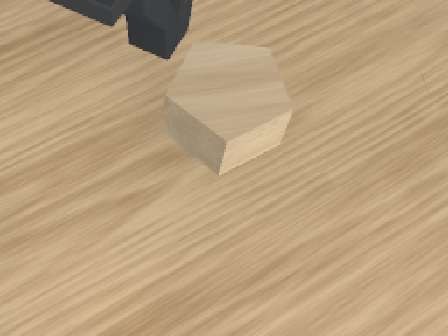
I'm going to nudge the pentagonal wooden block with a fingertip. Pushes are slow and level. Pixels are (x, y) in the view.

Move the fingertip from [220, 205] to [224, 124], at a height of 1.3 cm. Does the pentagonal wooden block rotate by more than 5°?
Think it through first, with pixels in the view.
In the view, it goes mostly up.
The center of mass is at [225, 104]. Projected to the push's height, it's at [227, 98].
The push's line passes through the center of mass.
Pushing up, through the center of mass, slides it with almost no turn.
Answer: No
